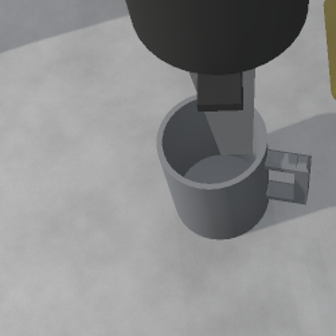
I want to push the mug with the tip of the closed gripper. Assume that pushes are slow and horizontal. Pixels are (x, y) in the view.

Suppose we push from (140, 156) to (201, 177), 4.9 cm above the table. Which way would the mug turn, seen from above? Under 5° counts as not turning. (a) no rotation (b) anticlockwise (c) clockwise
b
